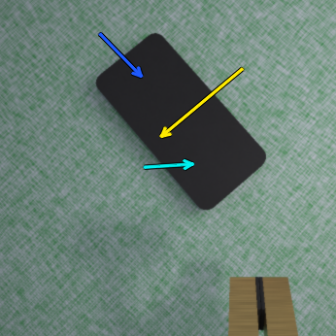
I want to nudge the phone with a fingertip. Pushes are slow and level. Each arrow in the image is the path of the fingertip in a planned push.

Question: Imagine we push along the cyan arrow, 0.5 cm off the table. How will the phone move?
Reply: It slides, and turns counterclockwise by about 20° (seen from above).
